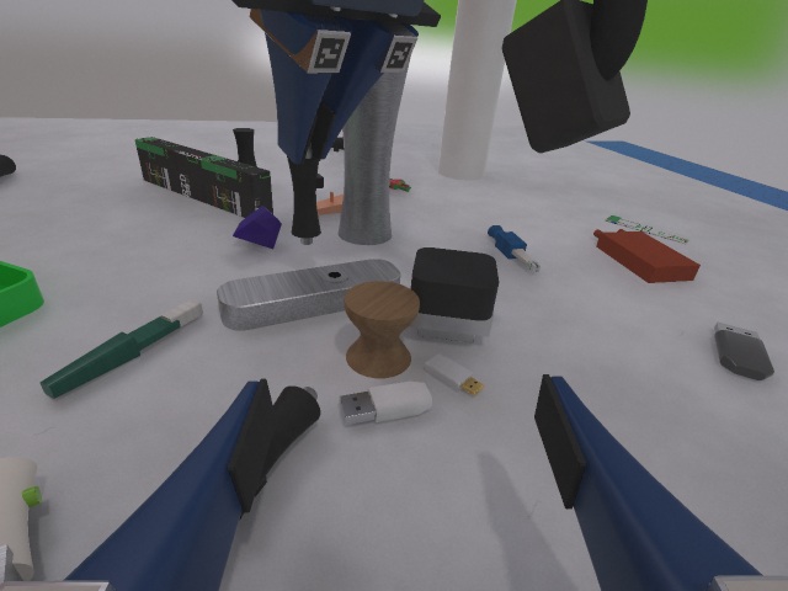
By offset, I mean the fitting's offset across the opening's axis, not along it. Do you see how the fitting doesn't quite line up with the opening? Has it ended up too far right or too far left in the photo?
It's ended up too far left.
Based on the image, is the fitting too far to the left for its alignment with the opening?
Yes
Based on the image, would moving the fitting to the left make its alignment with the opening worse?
Yes
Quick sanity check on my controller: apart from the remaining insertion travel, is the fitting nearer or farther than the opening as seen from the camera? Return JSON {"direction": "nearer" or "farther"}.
{"direction": "farther"}
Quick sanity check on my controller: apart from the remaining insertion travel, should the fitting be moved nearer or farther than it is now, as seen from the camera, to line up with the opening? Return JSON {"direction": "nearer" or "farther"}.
{"direction": "nearer"}
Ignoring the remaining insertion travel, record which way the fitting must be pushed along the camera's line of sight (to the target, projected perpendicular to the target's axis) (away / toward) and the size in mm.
Toward, 30.3 mm
